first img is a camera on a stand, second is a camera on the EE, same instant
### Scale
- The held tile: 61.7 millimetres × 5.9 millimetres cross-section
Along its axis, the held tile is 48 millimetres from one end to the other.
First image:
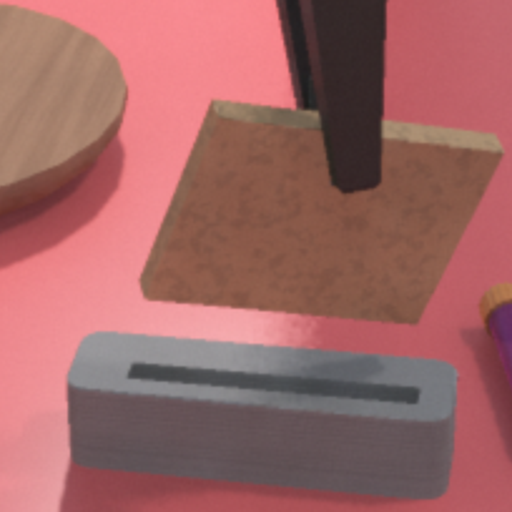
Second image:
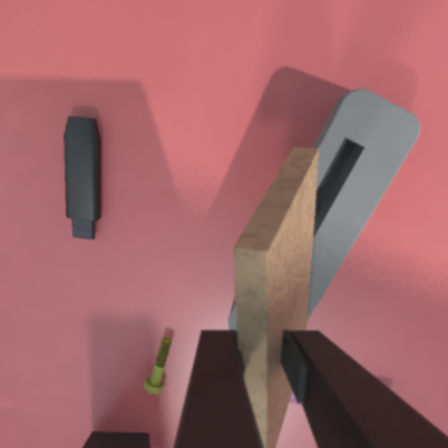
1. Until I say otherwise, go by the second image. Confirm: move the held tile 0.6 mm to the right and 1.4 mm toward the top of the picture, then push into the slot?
No. Swing the held tile's tail end 11.9 degrees to the right and 16.5 degrees toward the top of the picture, pivoting on its leading end. Roll it 24.8 degrees clockwise, as seen from its tail end. Then make that move, and push it straight in.
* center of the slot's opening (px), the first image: (272, 382)
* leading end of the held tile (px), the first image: (280, 303)
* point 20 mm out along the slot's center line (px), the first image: (272, 303)
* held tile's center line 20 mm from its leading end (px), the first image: (312, 231)
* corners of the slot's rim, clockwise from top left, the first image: (132, 362), (420, 387), (417, 404), (126, 378)
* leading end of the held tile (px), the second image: (300, 261)
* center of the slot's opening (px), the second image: (301, 239)
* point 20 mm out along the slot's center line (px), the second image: (303, 256)
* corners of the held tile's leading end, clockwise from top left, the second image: (293, 146), (319, 148), (305, 348), (286, 345)
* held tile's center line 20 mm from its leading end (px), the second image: (283, 304)
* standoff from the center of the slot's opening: 20.0 mm
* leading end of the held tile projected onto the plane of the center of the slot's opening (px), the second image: (298, 244)
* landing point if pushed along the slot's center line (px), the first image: (279, 383)
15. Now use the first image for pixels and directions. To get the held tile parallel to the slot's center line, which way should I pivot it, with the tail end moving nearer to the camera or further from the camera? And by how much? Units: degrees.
further, 7.1 degrees
